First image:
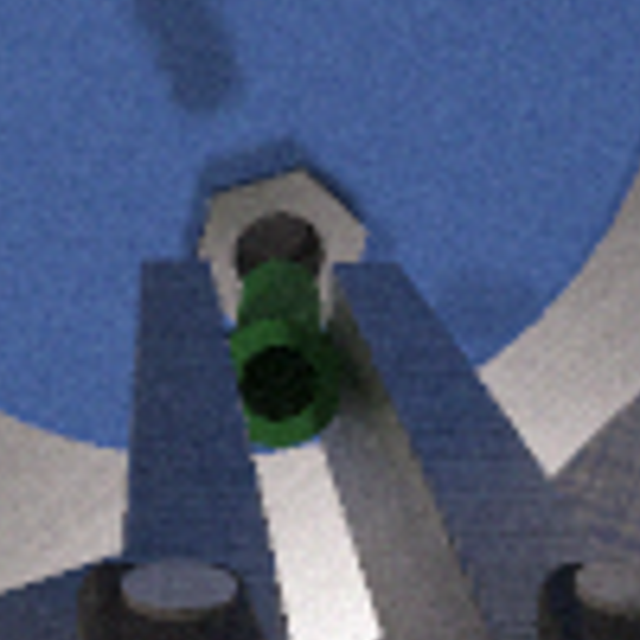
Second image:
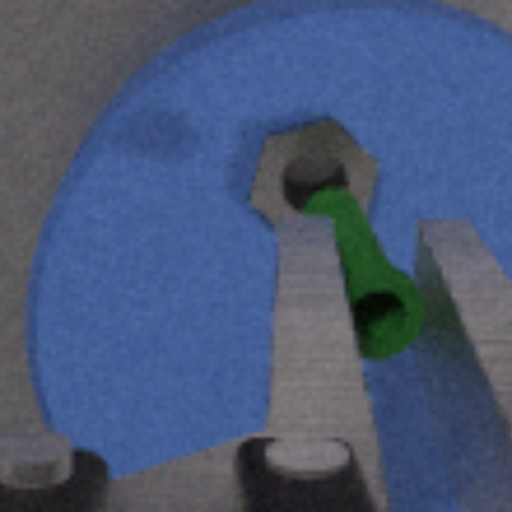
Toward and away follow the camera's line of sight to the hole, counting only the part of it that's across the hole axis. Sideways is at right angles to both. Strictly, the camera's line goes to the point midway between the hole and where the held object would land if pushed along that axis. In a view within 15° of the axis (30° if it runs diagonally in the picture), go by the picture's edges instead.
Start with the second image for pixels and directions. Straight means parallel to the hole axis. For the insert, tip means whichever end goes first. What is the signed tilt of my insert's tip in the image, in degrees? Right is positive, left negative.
-5°
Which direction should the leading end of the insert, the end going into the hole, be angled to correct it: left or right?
right
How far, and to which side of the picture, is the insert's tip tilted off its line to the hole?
5° to the left
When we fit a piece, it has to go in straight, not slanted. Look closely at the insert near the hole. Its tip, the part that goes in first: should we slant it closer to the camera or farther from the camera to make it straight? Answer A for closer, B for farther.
B
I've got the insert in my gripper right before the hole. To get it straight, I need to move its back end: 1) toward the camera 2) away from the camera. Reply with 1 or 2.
1
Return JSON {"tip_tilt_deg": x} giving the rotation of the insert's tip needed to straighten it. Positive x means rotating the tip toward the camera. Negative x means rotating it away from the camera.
{"tip_tilt_deg": -4}
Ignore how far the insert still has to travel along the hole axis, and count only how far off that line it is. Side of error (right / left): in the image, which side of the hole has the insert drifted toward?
Right
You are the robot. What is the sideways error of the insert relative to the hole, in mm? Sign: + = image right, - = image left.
+1 mm
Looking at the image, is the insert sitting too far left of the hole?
No
